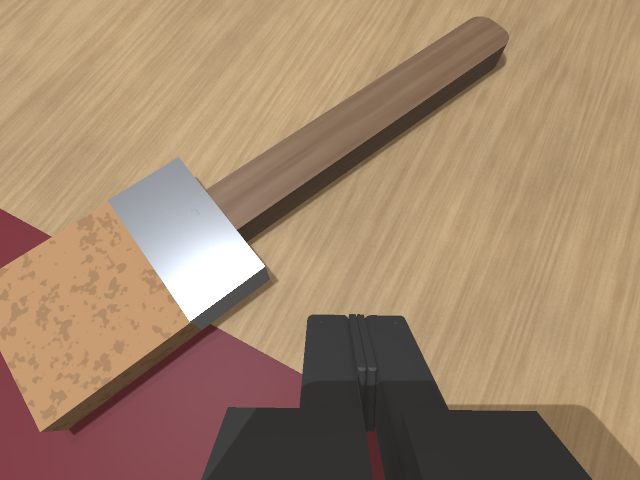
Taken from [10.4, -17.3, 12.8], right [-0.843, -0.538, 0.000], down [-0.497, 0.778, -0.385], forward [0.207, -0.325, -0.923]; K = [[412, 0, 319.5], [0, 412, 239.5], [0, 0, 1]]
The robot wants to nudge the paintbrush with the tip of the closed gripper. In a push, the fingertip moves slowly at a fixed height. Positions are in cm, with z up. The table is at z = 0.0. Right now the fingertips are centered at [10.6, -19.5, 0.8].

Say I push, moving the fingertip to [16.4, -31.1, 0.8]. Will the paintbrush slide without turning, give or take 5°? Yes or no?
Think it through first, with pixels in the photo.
The push goes from [355, 339] to [376, 16].
In the photo, it goes mostly up.
The center of mass is at [240, 207].
The push's line passes right of the center of mass.
Pushing up, right of the center of mass, turns it counterclockwise.
Answer: No
